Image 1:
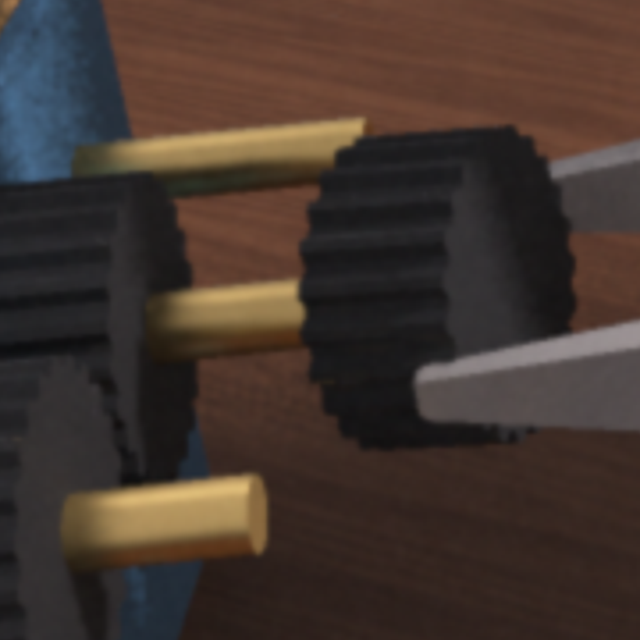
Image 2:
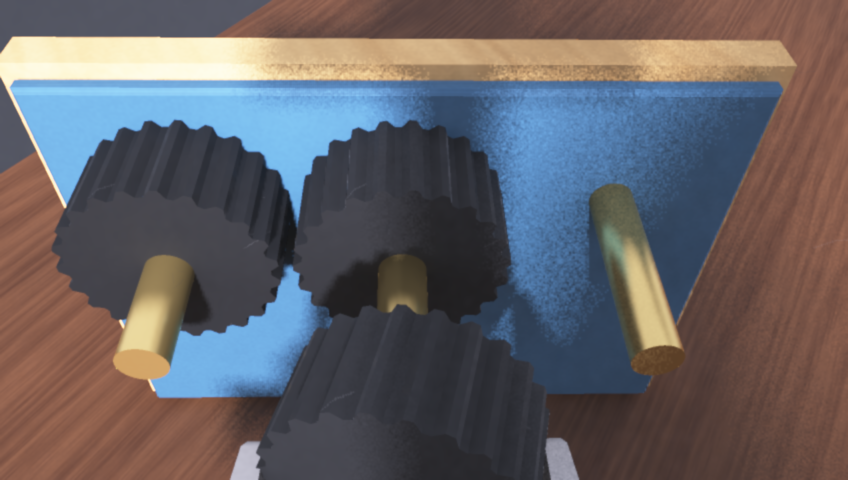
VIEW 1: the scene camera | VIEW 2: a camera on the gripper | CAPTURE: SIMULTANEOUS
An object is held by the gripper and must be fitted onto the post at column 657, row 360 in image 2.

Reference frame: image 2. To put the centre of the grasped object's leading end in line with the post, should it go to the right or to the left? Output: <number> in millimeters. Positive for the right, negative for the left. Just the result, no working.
+32.6

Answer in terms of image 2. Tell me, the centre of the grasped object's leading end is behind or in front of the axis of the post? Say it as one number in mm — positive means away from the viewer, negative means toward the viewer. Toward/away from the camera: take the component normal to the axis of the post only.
-7.6

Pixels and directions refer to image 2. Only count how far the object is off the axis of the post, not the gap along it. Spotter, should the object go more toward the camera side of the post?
No

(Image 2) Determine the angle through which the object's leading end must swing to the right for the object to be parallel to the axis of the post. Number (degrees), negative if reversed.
-12

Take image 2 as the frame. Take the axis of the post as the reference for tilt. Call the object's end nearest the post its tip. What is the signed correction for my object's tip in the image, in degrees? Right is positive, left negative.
-12°

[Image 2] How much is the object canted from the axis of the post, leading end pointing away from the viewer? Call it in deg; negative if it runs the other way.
+9
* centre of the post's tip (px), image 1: (369, 148)
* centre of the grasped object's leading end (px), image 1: (374, 292)
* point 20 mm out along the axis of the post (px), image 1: (541, 132)
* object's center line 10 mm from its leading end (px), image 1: (461, 286)
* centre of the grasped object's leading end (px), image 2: (421, 395)
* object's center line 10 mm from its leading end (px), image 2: (403, 459)
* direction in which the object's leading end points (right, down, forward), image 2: [0.22, -0.63, 0.75]
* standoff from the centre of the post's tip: 5.4 mm
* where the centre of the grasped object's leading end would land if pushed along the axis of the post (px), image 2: (420, 361)
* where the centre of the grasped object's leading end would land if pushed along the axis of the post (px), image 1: (323, 297)

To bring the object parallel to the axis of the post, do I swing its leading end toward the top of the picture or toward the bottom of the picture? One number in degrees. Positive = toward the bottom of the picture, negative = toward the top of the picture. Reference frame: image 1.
+1

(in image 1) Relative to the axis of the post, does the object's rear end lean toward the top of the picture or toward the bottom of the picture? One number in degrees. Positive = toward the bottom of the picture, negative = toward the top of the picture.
+1
